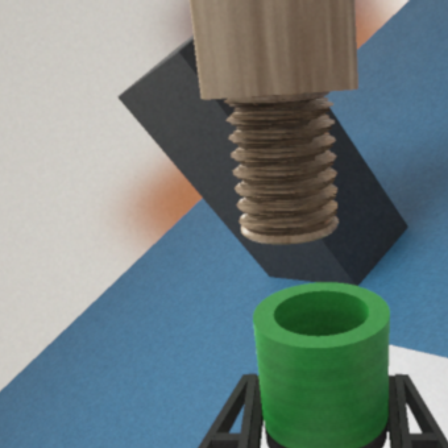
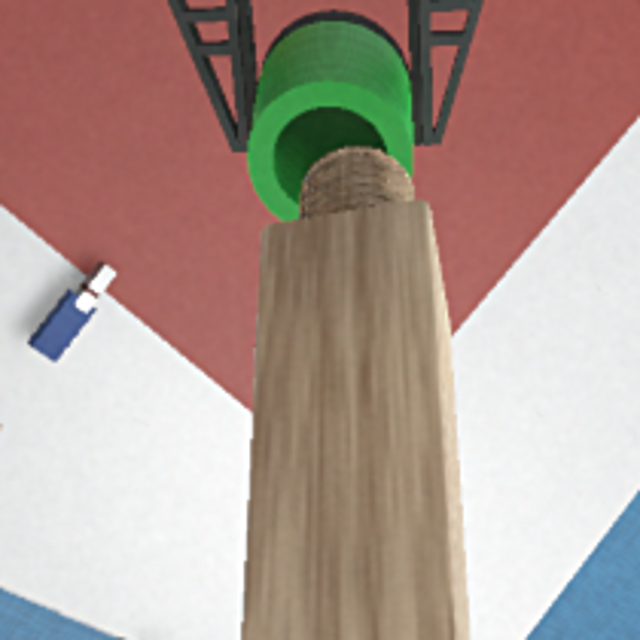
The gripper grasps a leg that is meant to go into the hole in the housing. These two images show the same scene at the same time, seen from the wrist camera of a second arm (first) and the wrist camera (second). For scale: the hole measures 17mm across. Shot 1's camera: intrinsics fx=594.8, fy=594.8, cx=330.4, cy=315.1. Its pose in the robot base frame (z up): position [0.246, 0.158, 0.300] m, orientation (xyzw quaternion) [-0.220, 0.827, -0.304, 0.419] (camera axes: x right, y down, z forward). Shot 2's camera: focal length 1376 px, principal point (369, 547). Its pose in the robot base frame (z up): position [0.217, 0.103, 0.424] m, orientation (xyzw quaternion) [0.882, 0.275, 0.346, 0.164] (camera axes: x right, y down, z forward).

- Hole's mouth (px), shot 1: (321, 311)
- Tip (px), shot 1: (290, 228)
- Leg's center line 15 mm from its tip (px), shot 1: (282, 132)
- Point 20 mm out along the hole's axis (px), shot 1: (316, 202)
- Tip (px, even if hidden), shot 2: (357, 197)
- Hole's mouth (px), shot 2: (330, 162)
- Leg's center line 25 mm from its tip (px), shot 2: (358, 301)
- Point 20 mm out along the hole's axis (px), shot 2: (326, 229)
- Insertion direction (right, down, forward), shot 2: [0.01, -0.66, 0.75]
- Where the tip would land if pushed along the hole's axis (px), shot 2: (359, 143)
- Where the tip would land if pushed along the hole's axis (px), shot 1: (296, 319)
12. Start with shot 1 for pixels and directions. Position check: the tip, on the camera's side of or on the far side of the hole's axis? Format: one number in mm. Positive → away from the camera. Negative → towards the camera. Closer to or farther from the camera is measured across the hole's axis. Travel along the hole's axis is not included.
-2.4
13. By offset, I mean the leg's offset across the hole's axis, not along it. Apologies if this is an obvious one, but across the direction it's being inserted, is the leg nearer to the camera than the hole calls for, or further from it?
nearer
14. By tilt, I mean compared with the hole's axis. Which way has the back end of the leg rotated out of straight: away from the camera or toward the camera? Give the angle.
Away from the camera, 2°
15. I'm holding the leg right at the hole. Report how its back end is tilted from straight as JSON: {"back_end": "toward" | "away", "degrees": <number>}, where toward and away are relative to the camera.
{"back_end": "away", "degrees": 2}
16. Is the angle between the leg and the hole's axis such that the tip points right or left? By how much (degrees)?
1° right
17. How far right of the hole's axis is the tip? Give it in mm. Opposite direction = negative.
-4.5
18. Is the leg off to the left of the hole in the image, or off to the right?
It's off to the left.
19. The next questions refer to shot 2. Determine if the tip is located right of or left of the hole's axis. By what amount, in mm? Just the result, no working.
4.0 mm right
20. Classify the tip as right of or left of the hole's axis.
Right
